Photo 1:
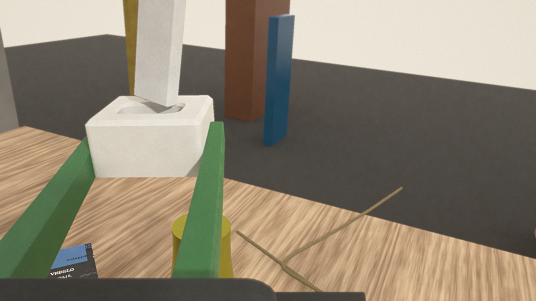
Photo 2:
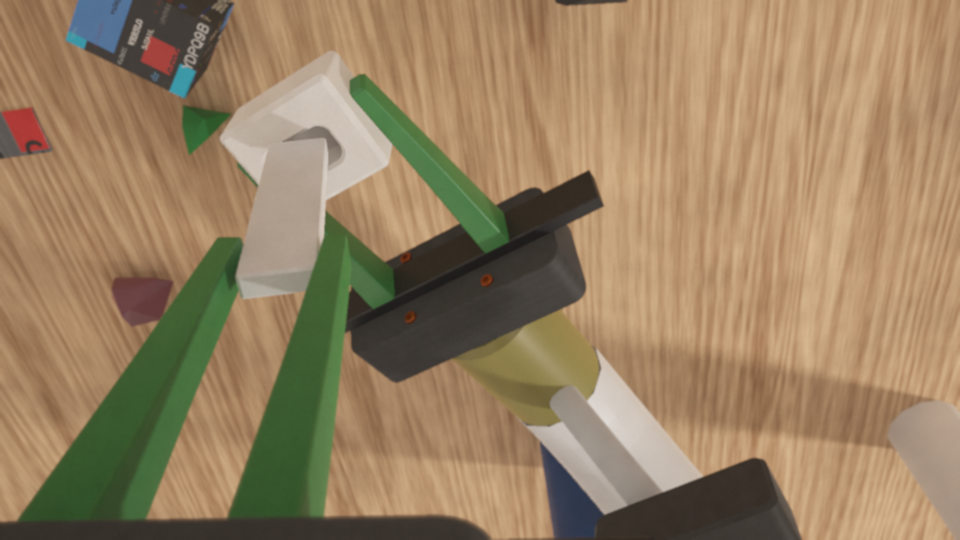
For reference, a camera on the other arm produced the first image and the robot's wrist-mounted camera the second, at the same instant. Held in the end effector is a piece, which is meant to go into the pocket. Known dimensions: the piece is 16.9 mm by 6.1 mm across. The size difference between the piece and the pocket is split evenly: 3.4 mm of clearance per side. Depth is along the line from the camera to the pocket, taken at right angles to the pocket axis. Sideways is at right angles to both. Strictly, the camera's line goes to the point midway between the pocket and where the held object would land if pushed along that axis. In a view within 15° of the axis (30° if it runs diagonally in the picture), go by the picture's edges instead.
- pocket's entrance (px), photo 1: (149, 107)
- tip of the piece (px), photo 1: (155, 101)
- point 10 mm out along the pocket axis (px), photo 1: (146, 81)
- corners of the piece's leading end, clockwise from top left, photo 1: (135, 96), (144, 94), (175, 105), (166, 107)
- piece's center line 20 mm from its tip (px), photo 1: (158, 48)
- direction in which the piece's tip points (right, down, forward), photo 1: [-0.17, 0.91, 0.38]
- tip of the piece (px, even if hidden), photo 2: (298, 149)
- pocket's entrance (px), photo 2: (303, 158)
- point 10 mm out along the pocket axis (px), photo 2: (296, 173)
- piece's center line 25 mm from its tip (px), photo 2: (293, 181)
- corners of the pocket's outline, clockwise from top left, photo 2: (259, 159), (321, 122), (347, 156), (286, 191)
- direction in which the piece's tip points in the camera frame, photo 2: [-0.15, -0.49, 0.86]
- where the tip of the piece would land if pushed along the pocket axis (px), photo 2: (299, 147)
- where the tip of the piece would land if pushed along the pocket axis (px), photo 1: (155, 105)
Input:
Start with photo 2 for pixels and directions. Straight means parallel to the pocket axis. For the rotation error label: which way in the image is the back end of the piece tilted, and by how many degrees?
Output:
Right, 5°
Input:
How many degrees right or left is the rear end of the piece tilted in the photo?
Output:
5° right.
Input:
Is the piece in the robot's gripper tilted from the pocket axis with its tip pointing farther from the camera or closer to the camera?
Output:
farther
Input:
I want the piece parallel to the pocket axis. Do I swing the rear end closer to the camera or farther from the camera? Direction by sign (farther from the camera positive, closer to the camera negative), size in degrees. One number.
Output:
9
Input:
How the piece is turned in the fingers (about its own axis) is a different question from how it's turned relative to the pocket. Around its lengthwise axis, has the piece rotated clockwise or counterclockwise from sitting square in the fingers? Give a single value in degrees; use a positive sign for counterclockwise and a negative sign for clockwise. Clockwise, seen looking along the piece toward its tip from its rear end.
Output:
1
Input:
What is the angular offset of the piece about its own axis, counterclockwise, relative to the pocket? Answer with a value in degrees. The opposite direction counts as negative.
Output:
-28
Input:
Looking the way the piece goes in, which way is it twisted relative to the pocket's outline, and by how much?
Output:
Clockwise, 28°
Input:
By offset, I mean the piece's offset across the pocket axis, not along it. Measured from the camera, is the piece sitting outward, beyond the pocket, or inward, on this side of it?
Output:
Inward
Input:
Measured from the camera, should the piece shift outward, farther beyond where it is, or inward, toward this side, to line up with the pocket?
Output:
Outward
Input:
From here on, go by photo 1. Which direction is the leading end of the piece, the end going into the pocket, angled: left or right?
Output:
left
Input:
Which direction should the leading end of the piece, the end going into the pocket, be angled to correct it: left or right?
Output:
right
